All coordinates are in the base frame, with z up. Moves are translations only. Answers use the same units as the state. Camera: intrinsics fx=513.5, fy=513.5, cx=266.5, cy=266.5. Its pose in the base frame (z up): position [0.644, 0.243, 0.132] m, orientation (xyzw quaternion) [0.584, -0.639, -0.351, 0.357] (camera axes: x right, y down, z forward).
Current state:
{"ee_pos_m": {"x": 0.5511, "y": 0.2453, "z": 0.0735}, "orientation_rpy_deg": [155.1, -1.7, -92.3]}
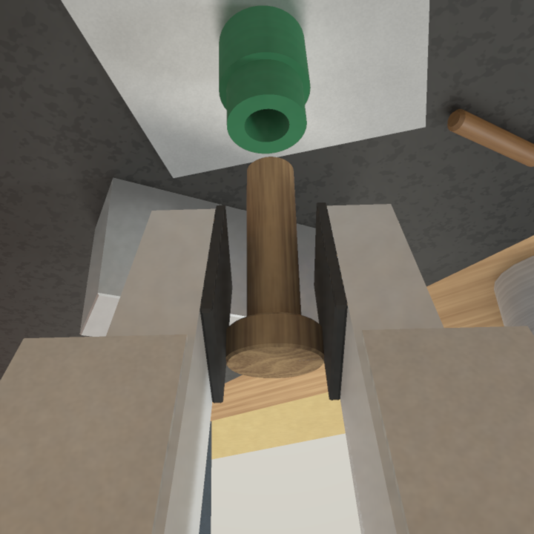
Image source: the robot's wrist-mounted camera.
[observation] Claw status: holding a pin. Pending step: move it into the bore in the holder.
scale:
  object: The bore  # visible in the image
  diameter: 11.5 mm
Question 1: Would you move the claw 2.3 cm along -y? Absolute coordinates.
{"x": 0.5511, "y": 0.2223, "z": 0.0735}
